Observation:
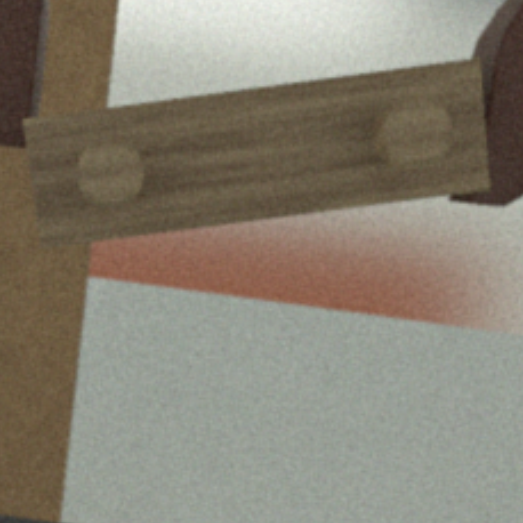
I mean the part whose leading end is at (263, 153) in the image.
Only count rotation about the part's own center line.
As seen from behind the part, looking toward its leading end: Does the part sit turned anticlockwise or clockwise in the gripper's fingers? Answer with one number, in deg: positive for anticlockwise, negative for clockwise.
-14

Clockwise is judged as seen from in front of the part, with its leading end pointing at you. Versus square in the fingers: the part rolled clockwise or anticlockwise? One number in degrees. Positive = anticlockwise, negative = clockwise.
+14
